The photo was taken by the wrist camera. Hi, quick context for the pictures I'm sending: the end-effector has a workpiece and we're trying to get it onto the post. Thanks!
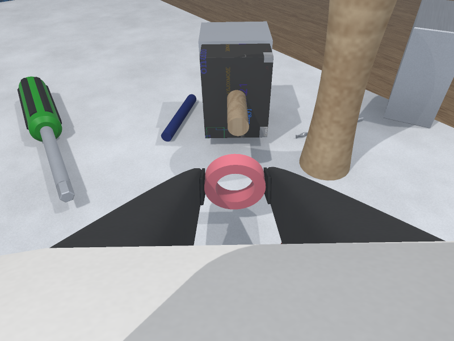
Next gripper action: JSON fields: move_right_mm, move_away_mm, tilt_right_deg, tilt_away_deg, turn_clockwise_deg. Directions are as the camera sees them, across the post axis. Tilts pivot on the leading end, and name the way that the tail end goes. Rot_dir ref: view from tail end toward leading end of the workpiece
{"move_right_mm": 3.3, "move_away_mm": -10.7, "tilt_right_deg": 0, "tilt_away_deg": 0, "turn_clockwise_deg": 0}
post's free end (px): (238, 127)
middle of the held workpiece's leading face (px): (234, 176)
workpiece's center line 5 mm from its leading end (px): (234, 183)
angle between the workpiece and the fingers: 26 degrees
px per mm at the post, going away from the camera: 1.5
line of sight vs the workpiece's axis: 42 degrees
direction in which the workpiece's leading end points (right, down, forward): [-0.01, -0.66, 0.75]
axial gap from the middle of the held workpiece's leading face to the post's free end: 28.5 mm
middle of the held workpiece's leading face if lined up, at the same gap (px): (240, 159)
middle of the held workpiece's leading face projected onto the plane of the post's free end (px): (233, 143)
